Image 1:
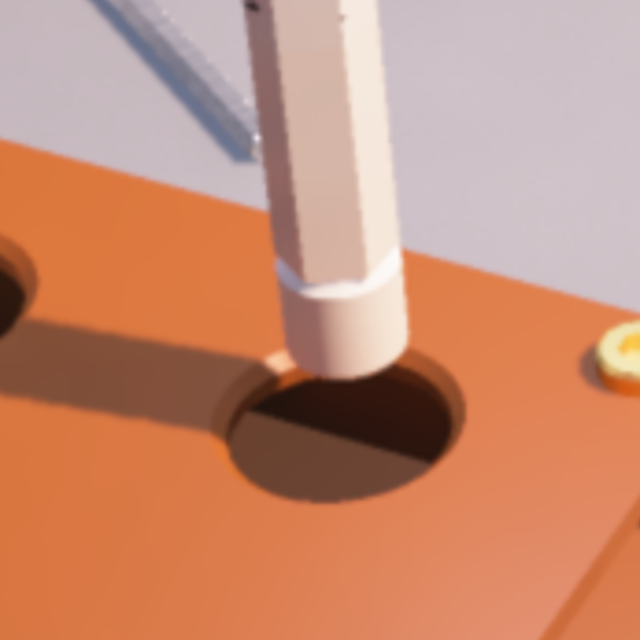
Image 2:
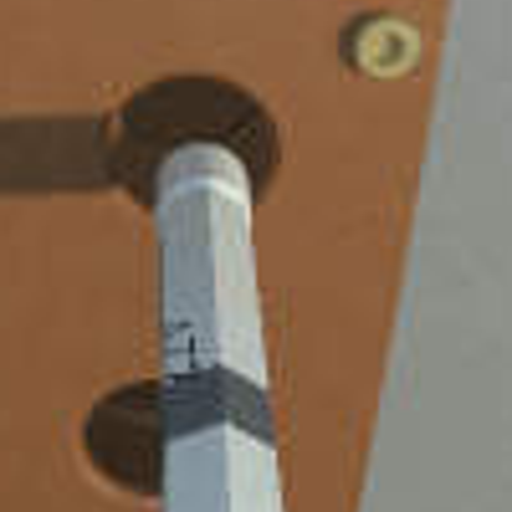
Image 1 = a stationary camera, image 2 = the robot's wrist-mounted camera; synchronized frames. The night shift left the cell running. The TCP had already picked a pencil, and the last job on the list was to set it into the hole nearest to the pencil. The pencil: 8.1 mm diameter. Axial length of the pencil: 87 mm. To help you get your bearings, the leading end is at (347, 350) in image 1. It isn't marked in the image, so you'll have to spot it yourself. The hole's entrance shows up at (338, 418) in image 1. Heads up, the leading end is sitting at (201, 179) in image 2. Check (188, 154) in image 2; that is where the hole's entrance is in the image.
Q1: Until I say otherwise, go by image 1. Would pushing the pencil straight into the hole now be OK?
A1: Yes. It's lined up and straight, so slide it straight in.
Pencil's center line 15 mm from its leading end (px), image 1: (328, 172)
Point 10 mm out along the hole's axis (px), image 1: (327, 305)
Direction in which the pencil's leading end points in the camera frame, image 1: [-0.03, 0.81, 0.58]
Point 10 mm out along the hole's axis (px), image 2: (191, 204)
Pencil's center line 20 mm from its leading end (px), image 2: (207, 294)
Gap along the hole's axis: 6.0 mm
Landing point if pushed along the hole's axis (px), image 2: (198, 150)
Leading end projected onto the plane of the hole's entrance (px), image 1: (354, 417)
